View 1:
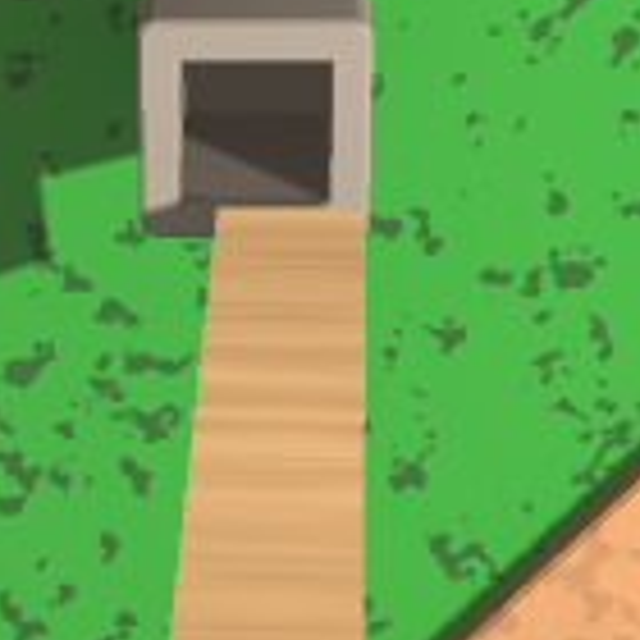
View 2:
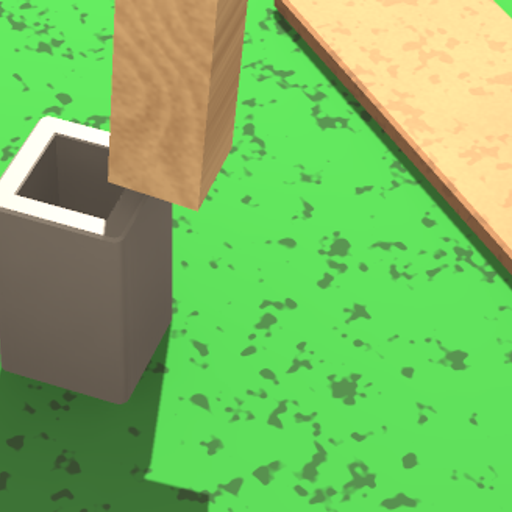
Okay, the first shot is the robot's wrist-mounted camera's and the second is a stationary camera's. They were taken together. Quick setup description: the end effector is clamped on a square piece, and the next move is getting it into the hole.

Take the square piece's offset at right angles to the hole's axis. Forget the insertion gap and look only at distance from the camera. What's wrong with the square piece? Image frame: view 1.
Too far from the camera.

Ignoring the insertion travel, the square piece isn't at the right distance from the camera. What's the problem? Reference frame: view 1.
It's too far from the camera.

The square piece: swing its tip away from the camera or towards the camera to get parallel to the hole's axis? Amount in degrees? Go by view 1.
Away, 4°

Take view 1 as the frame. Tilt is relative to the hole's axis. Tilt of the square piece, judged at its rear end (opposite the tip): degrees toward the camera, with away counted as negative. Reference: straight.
-4°
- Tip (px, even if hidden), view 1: [291, 268]
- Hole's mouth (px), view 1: [254, 133]
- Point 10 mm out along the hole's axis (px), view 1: [254, 182]
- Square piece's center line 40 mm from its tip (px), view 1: [275, 557]
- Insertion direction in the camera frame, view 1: [0.00, -0.45, 0.89]
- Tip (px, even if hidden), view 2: [170, 169]
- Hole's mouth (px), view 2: [80, 175]
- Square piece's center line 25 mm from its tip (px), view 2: [181, 13]
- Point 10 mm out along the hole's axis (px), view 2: [77, 113]
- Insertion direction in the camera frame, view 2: [-0.03, 0.66, 0.75]
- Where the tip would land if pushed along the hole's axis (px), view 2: [170, 181]
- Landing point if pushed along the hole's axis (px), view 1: [291, 258]
